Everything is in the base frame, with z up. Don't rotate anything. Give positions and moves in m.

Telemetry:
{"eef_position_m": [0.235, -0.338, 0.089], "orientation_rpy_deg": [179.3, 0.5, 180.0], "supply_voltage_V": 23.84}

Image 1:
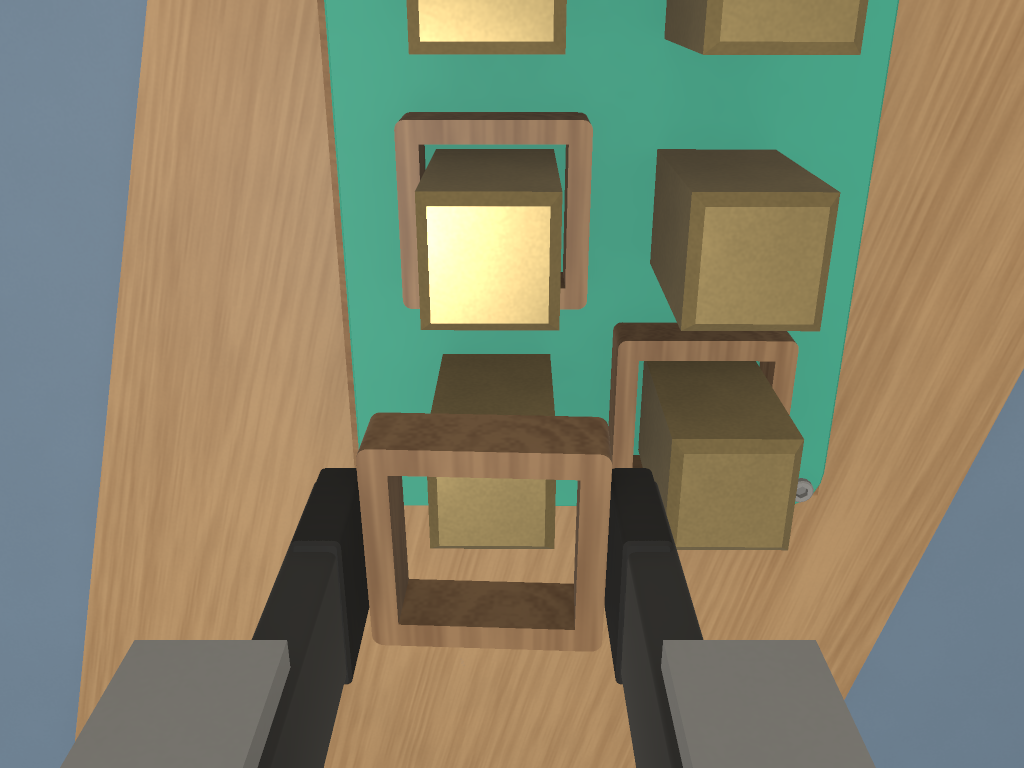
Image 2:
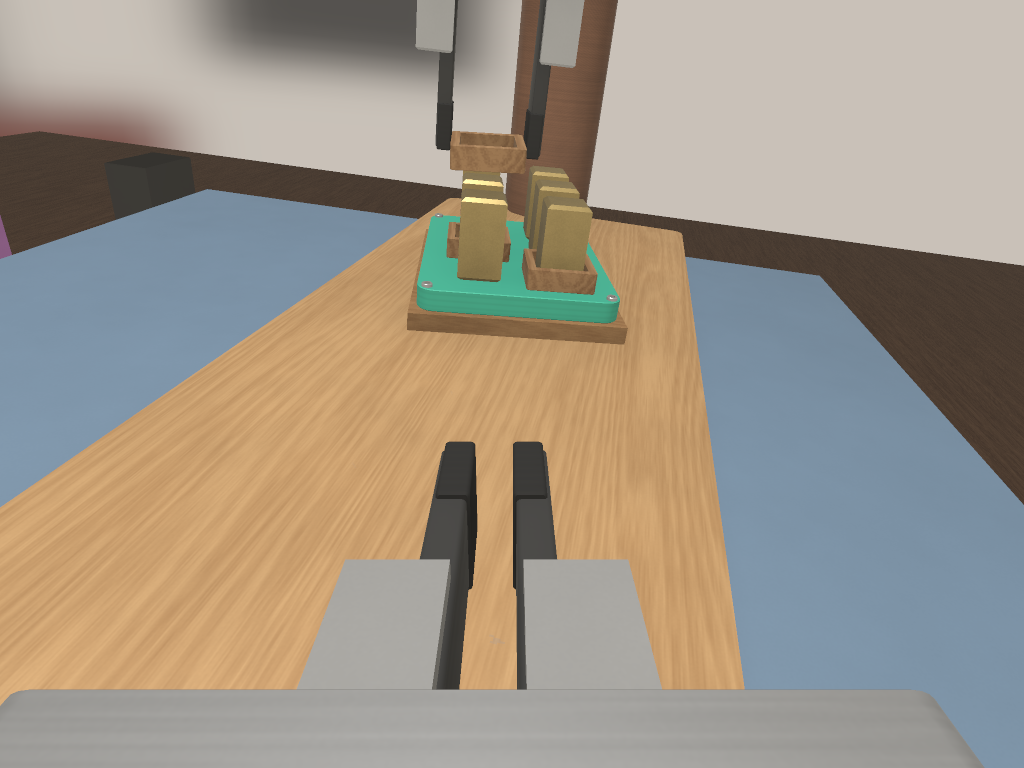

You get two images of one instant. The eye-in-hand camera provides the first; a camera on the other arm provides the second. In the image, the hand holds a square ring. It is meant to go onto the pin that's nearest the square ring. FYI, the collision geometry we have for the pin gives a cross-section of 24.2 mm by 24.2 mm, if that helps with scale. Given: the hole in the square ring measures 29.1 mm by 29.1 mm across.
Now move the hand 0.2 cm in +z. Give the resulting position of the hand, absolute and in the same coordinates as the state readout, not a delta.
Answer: [0.235, -0.338, 0.091]
